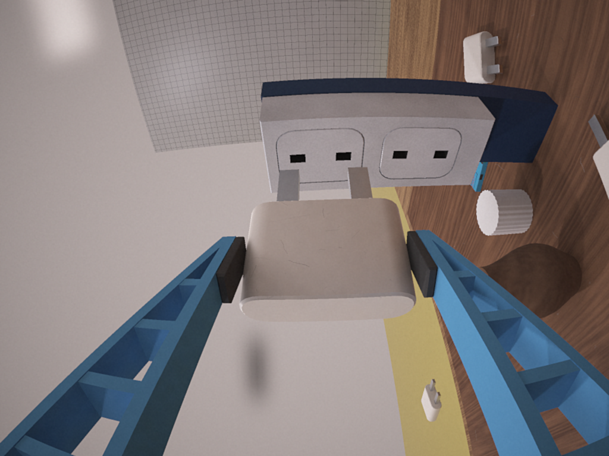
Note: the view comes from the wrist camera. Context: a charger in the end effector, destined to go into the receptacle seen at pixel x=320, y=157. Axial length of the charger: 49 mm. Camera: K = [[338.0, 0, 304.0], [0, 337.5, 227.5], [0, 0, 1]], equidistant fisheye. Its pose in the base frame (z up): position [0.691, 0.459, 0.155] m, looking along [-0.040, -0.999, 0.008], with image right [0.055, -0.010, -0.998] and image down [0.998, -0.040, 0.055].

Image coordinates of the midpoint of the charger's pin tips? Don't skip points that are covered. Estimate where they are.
x=323, y=171

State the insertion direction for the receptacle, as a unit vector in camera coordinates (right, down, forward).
[-0.04, -0.78, 0.63]

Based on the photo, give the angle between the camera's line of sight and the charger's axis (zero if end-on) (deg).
42 deg

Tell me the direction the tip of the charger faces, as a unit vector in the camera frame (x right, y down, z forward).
[0.01, -0.78, 0.63]

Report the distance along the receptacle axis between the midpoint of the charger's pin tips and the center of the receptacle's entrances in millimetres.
43.9 mm

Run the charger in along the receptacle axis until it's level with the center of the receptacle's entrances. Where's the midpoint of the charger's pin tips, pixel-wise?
x=315, y=104

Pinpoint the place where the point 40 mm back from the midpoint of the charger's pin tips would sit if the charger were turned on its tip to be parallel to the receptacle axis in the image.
x=335, y=278

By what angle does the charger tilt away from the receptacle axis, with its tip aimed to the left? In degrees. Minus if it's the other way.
-3

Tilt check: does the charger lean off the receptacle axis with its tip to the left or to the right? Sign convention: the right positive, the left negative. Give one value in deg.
3

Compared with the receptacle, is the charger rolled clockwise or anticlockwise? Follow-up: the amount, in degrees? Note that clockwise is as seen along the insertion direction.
Anticlockwise, 2 deg

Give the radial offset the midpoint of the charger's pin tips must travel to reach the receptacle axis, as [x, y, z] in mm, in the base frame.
[17.7, -23.8, -2.0]

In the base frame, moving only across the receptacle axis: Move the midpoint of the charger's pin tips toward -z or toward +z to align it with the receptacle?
-z

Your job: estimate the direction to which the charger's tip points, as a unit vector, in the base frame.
[-0.80, -0.60, -0.05]

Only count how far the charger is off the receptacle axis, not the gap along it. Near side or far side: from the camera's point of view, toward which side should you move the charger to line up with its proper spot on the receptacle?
Far side

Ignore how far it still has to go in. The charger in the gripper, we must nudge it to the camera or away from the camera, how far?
Away from the camera, 29.7 mm.

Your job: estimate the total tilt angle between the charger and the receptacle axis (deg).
3 deg
